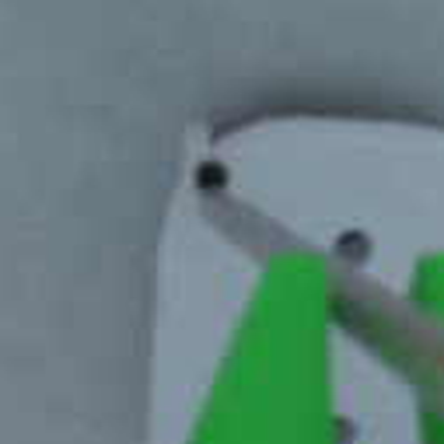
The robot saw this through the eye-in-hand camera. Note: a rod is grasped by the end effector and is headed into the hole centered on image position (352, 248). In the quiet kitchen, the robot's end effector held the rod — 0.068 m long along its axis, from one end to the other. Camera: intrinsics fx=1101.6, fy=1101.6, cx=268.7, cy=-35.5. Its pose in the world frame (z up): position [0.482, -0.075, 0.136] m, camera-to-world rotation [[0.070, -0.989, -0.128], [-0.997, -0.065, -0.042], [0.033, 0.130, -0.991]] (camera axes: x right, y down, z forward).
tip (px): [216, 206]
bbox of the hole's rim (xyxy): [332, 229, 373, 268]
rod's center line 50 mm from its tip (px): [371, 314]
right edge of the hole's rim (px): [372, 246]
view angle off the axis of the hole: 23 degrees
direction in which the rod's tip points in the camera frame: [-0.26, 0.06, 0.96]
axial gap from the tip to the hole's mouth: 2 mm
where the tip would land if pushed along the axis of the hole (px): [216, 199]
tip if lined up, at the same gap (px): [355, 256]

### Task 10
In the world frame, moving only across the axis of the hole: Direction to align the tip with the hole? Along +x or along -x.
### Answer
-x

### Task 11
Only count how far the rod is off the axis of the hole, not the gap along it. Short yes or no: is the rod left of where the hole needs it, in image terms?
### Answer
Yes

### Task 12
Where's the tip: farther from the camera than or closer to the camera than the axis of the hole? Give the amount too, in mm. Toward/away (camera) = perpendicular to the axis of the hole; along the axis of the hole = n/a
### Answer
closer, 8 mm

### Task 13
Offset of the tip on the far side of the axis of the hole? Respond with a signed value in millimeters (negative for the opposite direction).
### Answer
-8

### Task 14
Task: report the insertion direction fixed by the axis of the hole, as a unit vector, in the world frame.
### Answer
[0.00, 0.00, -1.00]

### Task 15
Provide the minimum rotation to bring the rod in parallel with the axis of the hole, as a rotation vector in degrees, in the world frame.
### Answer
[-12, -12, 0]

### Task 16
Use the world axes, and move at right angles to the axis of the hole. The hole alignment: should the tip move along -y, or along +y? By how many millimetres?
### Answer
-y, 16 mm

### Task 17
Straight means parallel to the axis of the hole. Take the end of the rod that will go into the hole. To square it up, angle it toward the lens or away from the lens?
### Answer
Toward the lens

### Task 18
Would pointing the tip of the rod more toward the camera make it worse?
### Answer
No
